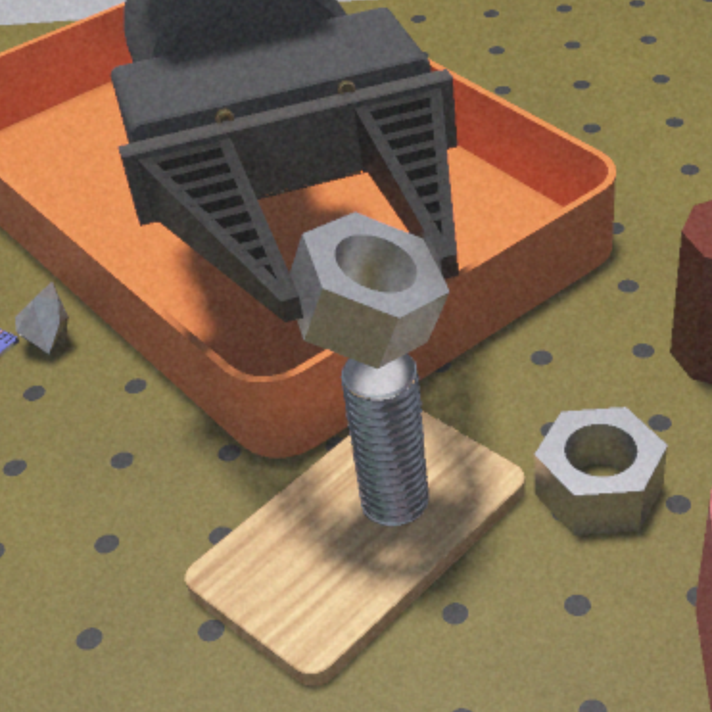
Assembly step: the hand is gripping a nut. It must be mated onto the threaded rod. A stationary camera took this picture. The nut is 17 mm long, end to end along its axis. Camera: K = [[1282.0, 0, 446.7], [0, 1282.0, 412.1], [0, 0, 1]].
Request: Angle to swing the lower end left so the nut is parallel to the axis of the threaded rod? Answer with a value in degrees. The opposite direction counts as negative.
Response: -21.6
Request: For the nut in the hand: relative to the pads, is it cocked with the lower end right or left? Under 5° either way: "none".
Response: left
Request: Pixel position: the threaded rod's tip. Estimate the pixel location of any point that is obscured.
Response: (379,370)
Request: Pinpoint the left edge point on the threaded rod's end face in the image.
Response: (343,374)
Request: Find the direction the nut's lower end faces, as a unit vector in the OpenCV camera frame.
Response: [-0.32, 0.67, 0.67]
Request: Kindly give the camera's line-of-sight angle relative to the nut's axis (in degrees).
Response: 50.5°
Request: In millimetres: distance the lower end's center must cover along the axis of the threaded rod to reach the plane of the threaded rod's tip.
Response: 18 mm
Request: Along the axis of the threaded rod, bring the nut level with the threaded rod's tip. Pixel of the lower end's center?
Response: (363,370)
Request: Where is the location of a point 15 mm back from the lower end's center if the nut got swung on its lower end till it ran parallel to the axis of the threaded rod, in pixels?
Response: (350,266)
